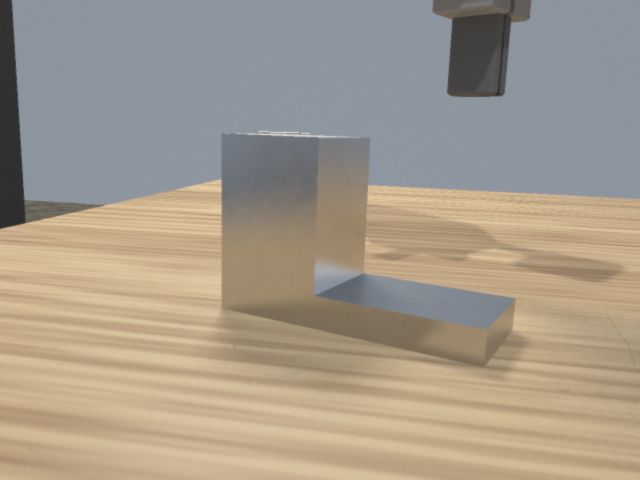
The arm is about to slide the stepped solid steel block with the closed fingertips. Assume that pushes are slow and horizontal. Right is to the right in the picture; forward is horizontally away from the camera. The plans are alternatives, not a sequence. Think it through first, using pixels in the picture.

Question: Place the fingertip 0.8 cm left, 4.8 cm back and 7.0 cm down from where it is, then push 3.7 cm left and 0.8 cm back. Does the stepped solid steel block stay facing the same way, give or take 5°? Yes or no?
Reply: Center of mass: (319, 240)
Path: (471, 290) to (369, 292)
Looking along the push, its line passes 0.2 cm left of the center of mass.
The fingertip meets that side 48° from head-on, so it slides along it, and the force ends up left of the center of mass.
That turns it clockwise.
Answer: No

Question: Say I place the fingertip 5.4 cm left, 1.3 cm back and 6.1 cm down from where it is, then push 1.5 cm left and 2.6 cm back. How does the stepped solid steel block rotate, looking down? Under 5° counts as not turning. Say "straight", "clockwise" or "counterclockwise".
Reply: Center of mass: (319, 240)
Path: (339, 241) to (301, 254)
Looking along the push, its line passes 1.4 cm right of the center of mass.
Pushing on the right turns it counterclockwise.
Answer: counterclockwise

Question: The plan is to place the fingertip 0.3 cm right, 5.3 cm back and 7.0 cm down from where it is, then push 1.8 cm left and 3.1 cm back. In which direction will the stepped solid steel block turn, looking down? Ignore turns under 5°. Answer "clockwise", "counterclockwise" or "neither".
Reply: Center of mass: (319, 240)
Path: (505, 294) to (479, 321)
Looking along the push, its line passes 5.4 cm left of the center of mass.
Pushing on the left turns it clockwise.
Answer: clockwise
